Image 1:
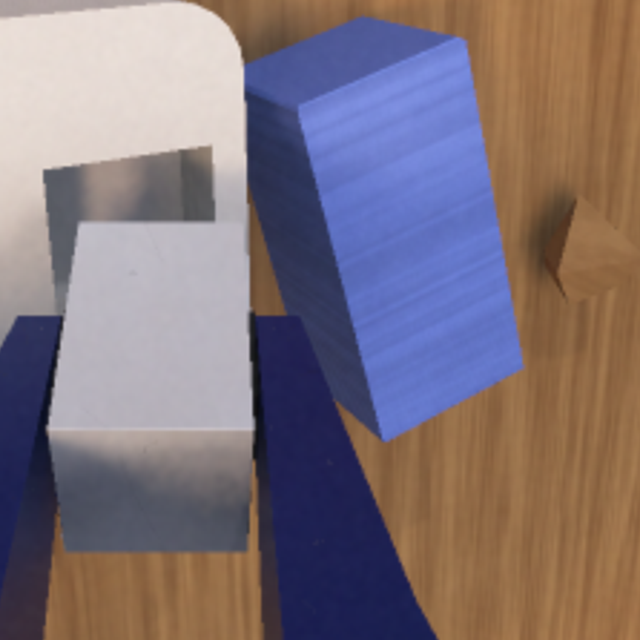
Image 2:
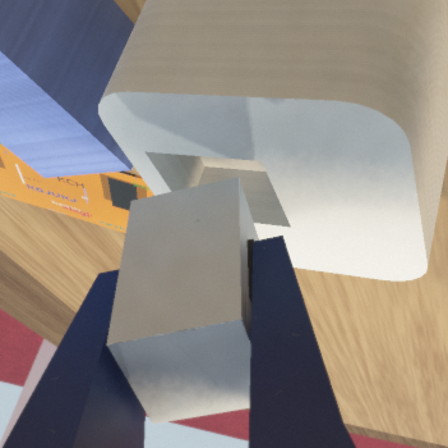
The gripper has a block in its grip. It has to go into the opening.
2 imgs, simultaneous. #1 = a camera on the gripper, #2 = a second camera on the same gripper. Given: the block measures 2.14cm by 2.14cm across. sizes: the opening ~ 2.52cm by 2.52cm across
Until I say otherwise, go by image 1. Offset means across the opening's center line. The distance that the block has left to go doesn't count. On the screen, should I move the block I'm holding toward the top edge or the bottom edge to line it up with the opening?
top

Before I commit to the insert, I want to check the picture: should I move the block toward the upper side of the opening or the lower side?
Move it toward the upper side in the picture.

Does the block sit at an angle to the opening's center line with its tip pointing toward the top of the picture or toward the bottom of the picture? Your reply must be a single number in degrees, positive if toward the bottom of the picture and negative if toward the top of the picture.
-19

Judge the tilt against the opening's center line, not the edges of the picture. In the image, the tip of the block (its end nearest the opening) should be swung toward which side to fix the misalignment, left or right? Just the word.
left
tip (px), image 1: [162, 283]
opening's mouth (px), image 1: [135, 241]
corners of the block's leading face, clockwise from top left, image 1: [79, 221], [243, 221], [239, 340], [90, 340]
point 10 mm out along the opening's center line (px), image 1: [159, 263]
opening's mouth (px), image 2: [220, 190]
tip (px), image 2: [200, 230]
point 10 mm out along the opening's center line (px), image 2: [206, 232]
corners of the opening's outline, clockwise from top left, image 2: [144, 151], [261, 161], [291, 227], [187, 215]
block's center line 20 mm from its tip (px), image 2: [197, 303]
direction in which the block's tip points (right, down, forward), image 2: [0.00, -0.63, 0.78]
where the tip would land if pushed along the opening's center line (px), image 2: [216, 183]
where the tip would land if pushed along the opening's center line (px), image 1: [137, 258]
